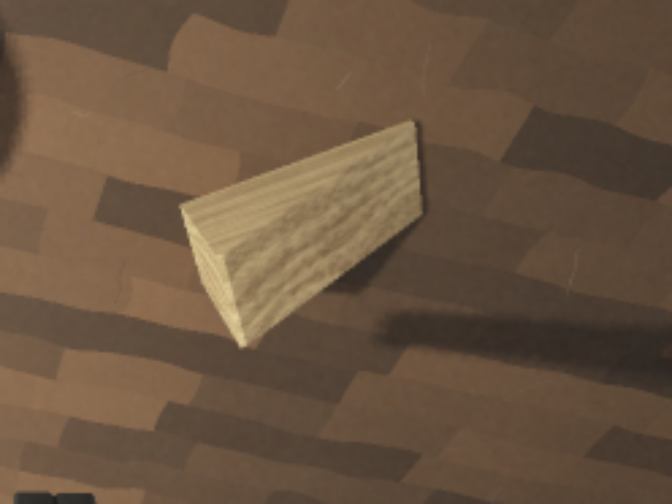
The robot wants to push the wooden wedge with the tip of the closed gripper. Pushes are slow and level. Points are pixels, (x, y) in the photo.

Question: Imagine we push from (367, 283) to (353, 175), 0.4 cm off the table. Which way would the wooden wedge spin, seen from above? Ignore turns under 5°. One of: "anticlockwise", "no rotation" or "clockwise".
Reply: anticlockwise
